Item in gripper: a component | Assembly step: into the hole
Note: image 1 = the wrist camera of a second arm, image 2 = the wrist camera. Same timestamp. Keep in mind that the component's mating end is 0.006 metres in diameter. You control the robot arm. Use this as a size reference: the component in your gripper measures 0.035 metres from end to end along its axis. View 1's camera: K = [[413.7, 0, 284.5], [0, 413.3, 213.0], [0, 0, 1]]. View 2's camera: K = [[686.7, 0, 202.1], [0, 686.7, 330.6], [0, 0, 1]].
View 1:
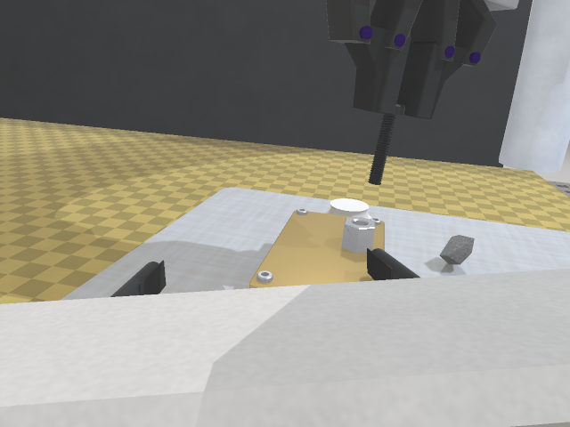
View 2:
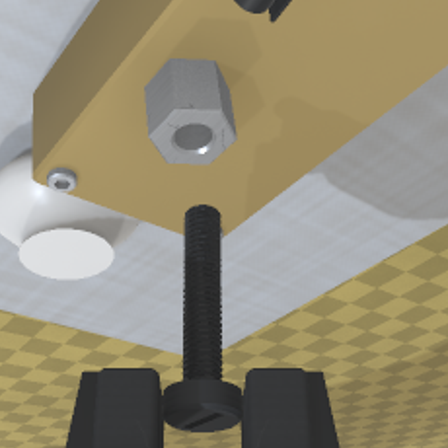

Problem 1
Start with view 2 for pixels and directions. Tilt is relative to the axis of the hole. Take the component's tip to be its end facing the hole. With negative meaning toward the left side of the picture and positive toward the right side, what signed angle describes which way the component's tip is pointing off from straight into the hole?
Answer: +6°
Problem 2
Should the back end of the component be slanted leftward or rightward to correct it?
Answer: It should be slanted rightward.
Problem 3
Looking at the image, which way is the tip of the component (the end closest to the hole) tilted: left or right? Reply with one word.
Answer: right
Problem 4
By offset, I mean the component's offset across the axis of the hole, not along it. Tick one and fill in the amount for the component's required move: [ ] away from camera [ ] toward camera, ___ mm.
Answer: Away from camera, 6.2 mm
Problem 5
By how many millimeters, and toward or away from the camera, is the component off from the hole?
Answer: 6.2 mm toward the camera.
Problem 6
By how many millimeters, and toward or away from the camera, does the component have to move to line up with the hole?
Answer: 6.2 mm away from the camera.
